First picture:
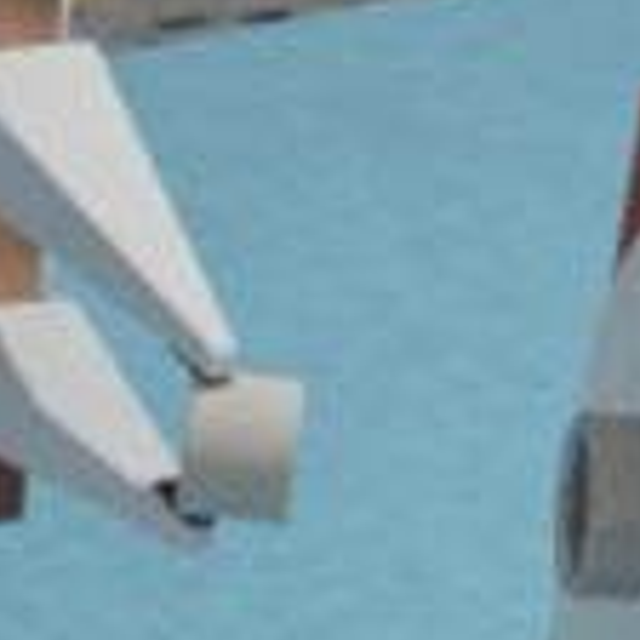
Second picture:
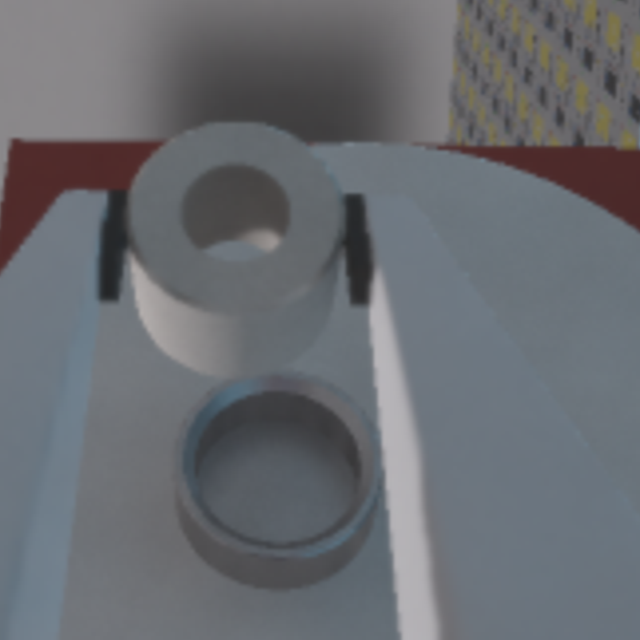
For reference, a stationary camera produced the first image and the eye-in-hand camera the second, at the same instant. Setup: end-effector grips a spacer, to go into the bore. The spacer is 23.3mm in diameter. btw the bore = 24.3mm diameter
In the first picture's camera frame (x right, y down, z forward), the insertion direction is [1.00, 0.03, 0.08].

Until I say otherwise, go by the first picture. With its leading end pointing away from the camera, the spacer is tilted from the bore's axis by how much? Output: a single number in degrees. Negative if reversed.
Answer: -8
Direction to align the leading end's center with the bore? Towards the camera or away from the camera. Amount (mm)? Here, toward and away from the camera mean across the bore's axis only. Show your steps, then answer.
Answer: The first picture: leading end at (295, 454), bore at (572, 505)
The second picture: leading end at (234, 285), bore at (278, 458)
Let g be the gap along the axis, d the offset away from the first picture's camera, and s the offset downward in the first picture
s ≈ -6.3 mm
In the first picture it looks 45.2 mm out along the axis: 0.98 g + 0.21 d = 45.2
In the second picture it looks 19.6 mm out along the axis: 0.45 g - 0.76 d + 0.47 s = 19.6
Solving: g = 46.6 mm, d = -2.1 mm
=> 2.1 mm away
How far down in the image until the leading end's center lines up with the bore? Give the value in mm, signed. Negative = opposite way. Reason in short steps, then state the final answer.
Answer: Leading end at (295, 454), bore at (572, 505)
Gap along the axis ≈ 46.7 mm
Pushed straight in, it lands at (578, 466)
Its miss has a component of 39.2 px up in the image
Scale that way ≈ 6.18 px/mm
Offset = 39.2 / 6.18 = 6.3 mm
=> +6.3
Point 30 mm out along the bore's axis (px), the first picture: (392, 497)
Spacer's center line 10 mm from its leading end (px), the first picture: (234, 447)
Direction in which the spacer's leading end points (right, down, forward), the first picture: [0.99, 0.12, -0.04]
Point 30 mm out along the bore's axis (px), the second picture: (286, 352)
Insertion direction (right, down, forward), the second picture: [0.01, 0.60, 0.80]
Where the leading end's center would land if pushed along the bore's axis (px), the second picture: (232, 464)
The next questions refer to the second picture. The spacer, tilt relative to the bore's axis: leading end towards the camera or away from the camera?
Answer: Away
